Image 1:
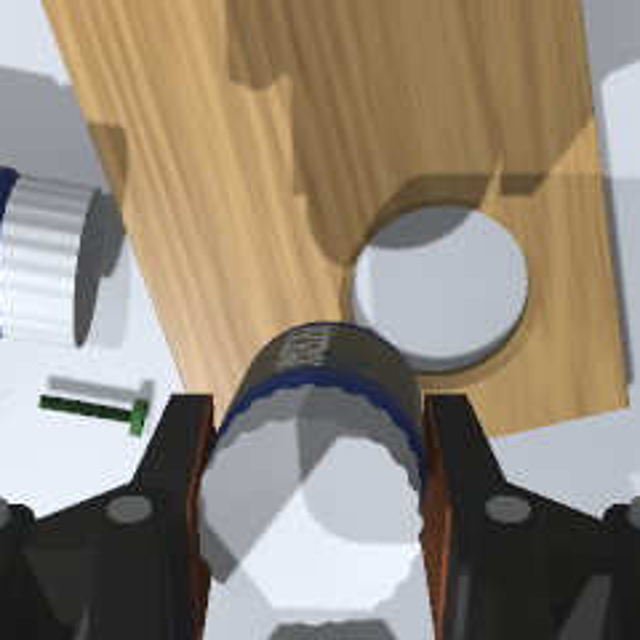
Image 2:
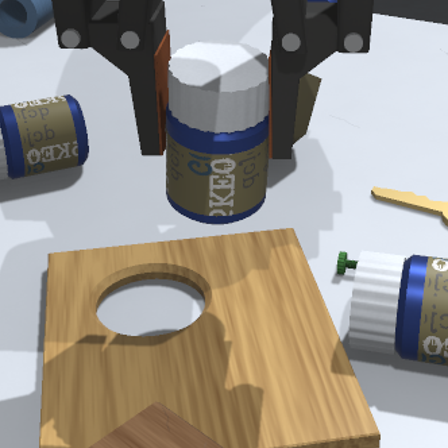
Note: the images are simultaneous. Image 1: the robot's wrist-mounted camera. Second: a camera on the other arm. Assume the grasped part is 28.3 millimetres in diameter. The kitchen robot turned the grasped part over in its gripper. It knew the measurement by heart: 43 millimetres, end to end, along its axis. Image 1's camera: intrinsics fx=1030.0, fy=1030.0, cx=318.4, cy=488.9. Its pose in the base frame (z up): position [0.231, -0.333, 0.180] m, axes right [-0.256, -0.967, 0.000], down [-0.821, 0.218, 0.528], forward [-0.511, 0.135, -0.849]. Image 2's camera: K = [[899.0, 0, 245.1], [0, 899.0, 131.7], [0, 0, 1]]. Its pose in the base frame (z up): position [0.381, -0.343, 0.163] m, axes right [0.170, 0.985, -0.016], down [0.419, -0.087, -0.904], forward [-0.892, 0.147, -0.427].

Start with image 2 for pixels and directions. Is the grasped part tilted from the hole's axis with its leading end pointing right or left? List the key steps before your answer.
Leading end at (215, 196)
30 mm back along its center line: (219, 108)
If it were straight, that would be at (212, 99)
The difference has a component of 5.3 px right
At about 3.74 px/mm, that's 5.3 / 3.74 = 1.4 mm
Its tail end leans asin(1.4 / 30) = 3° that way, so its leading end points left
Answer: Left
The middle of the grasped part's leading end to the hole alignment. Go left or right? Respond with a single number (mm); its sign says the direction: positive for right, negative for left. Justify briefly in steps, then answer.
Leading end at (215, 196), hole at (150, 297)
Gap along the axis ≈ 31.8 mm
Pushed straight in, it lands at (219, 289)
Its miss has a component of 69.1 px right
Scale that way ≈ 3.38 px/mm
Offset = 69.1 / 3.38 = 20.4 mm
Answer: -20.4
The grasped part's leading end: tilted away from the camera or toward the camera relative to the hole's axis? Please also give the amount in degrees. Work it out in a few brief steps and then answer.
If it were straight, the grasped part would be seen about 61° from end-on
It's seen about 52° from end-on
Its tail end leans 61 - 52 = 9° toward the camera, so its leading end points away from the camera
Answer: 9° away
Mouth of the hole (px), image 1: (440, 299)
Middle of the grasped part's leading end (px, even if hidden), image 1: (330, 407)
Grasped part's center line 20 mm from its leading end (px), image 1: (321, 453)
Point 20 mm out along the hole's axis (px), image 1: (453, 345)
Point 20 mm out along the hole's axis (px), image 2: (146, 239)
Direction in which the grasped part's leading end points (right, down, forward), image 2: [-0.05, 0.83, 0.56]
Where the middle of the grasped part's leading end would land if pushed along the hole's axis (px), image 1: (329, 326)
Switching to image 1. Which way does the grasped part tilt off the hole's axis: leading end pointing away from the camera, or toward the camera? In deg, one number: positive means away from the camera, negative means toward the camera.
9
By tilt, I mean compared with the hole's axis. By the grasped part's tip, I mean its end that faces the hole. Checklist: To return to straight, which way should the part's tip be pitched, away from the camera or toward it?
The tip should be pitched 9° toward the camera.
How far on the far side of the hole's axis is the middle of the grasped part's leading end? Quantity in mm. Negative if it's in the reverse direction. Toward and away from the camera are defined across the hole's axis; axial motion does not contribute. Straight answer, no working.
1.8
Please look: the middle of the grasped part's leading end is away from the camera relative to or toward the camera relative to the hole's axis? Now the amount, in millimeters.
1.8 mm away
